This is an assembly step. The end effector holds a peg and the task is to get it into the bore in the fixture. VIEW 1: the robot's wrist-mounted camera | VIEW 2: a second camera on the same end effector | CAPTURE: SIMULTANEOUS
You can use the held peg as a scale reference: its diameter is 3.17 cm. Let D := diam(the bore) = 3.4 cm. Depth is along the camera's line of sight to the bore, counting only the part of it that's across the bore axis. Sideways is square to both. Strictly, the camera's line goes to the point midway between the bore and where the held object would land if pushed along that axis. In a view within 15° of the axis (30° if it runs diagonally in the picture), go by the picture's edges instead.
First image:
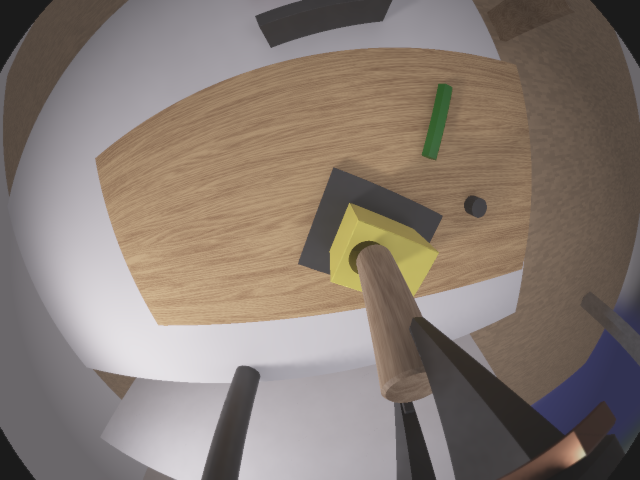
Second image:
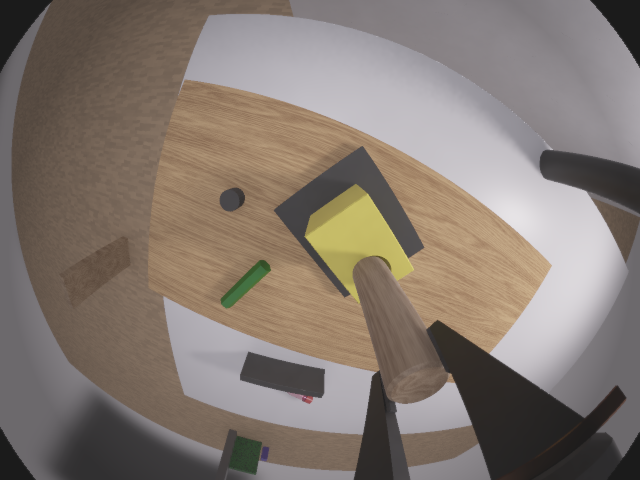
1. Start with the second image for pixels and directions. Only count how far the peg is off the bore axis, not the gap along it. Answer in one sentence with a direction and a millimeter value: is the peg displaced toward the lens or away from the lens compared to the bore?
It is displaced 4.1 mm toward the lens.
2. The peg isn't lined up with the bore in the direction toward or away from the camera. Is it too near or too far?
Too near
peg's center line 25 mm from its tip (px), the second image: (376, 285)
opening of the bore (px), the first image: (367, 258)
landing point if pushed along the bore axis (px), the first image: (373, 258)
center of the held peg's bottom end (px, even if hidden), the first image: (374, 260)
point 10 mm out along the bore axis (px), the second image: (375, 278)
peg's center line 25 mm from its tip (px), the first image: (379, 275)
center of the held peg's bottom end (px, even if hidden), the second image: (369, 272)
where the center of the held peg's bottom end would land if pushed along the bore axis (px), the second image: (368, 270)
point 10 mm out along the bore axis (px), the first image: (369, 263)
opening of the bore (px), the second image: (373, 272)
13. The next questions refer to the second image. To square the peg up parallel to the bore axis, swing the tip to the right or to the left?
right
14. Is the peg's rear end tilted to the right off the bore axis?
yes
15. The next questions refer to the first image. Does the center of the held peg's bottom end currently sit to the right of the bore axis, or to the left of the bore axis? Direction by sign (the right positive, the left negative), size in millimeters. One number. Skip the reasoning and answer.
4.8
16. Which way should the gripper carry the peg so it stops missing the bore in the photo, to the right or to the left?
It should carry it to the left.
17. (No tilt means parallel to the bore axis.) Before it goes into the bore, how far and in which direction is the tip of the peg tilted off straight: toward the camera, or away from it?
3° toward the camera
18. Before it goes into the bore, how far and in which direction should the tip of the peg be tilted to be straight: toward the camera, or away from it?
3° away from the camera
